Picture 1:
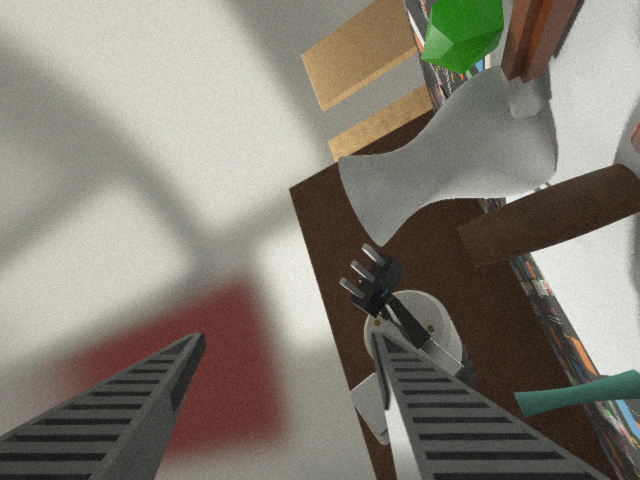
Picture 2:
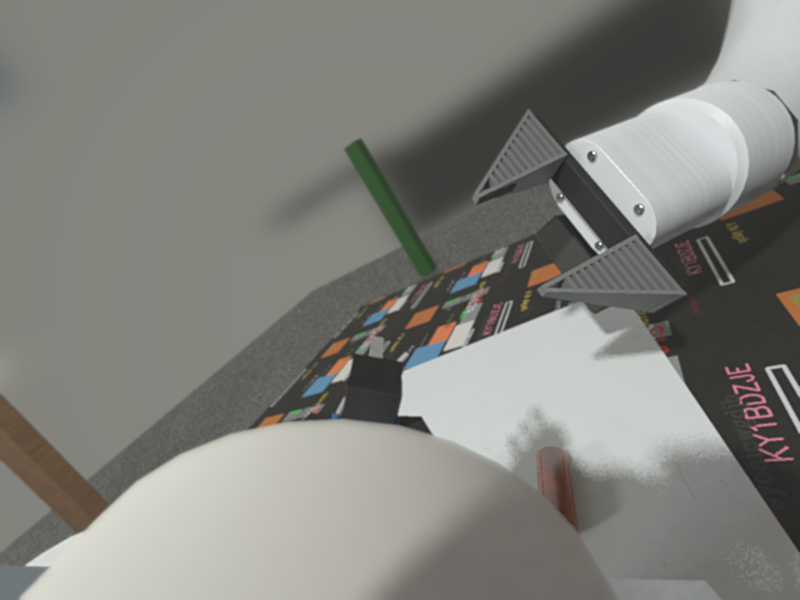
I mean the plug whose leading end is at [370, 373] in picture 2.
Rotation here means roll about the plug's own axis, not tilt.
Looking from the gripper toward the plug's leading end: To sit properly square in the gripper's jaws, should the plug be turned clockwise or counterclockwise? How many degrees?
Counterclockwise, 8.7°
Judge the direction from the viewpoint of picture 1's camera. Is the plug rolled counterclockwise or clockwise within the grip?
Counterclockwise
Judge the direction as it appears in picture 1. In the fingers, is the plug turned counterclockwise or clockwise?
Counterclockwise
